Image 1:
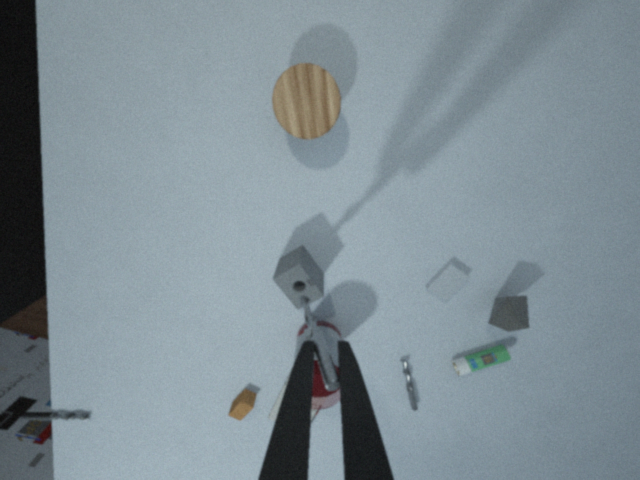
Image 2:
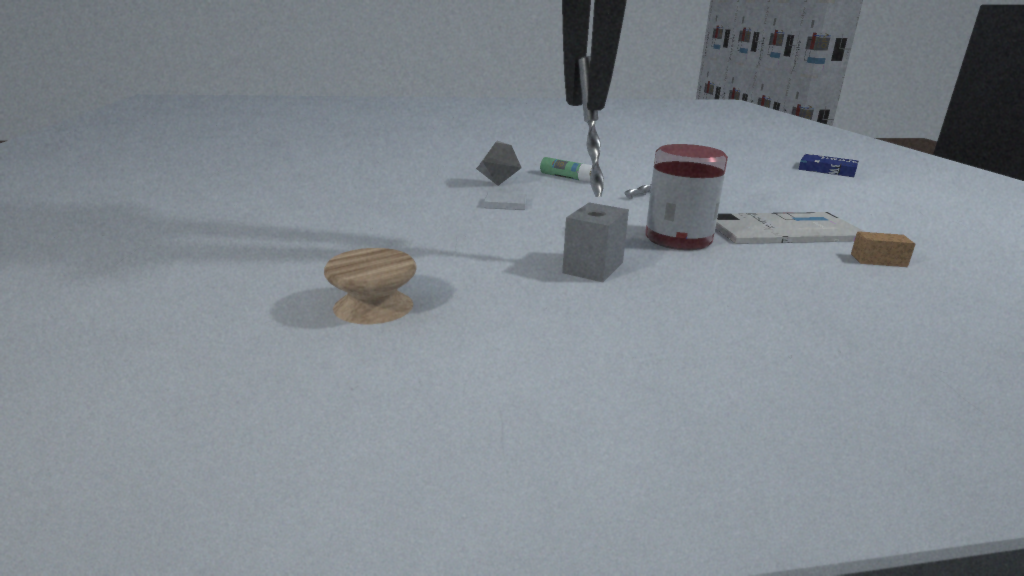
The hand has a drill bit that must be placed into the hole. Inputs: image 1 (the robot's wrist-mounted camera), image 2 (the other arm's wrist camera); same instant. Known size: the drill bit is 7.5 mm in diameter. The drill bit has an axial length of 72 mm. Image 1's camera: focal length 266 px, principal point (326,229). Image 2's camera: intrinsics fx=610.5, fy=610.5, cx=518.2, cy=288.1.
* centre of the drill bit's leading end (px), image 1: (303,297)
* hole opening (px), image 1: (299,286)
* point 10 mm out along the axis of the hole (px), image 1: (298,295)
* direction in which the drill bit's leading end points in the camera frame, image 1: [-0.27, -0.35, 0.90]
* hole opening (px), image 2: (595,213)
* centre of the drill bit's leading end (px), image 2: (598,196)
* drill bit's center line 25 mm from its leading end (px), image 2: (594,149)
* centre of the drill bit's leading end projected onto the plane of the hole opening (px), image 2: (597,210)
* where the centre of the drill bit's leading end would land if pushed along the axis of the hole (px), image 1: (304,291)
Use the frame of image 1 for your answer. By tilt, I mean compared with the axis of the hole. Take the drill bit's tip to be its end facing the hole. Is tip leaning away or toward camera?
away
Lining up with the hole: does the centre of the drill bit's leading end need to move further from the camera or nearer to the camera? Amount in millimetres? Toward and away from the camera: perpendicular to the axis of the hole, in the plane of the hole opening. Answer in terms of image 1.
3.2 mm nearer
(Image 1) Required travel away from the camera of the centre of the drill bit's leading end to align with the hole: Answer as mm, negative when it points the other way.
-3.2
